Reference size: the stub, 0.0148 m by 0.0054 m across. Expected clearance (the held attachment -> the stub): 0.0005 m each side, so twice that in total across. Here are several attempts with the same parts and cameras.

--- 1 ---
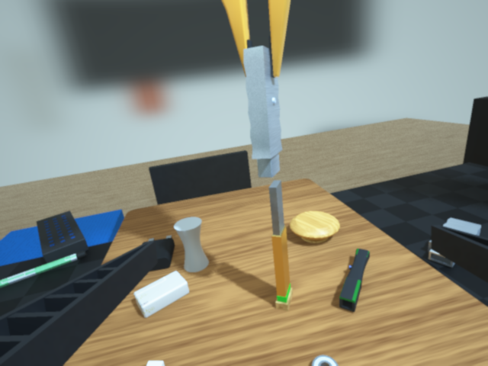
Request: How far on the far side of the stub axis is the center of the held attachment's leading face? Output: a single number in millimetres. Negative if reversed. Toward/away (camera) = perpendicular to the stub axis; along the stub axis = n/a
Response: -7.9
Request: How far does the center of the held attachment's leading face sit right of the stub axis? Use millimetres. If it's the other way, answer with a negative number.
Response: -3.3
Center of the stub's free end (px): (275, 183)
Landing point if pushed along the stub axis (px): (270, 188)
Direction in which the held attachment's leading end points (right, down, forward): [0.10, 0.96, 0.28]

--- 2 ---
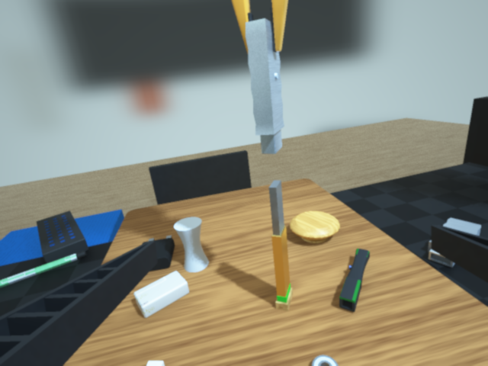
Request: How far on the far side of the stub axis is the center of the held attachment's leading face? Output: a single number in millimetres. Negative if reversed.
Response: 0.0
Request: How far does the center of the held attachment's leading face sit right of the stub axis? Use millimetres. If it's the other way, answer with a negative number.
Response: 0.0
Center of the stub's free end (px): (275, 183)
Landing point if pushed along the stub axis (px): (275, 183)
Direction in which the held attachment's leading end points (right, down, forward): [0.11, 0.93, 0.34]

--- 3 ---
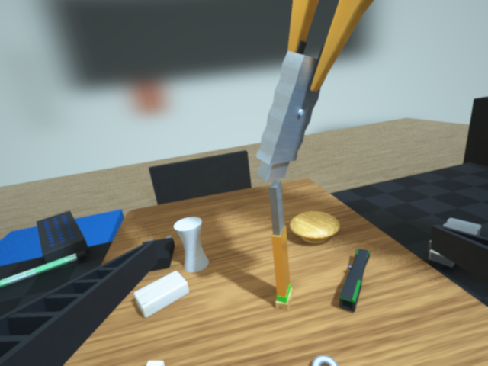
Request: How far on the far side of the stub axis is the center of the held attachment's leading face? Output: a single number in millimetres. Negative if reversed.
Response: -6.6
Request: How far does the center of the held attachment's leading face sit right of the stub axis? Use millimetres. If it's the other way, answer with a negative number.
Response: -2.6
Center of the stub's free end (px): (275, 183)
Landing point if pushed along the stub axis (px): (271, 187)
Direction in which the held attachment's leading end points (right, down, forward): [-0.24, 0.86, 0.44]
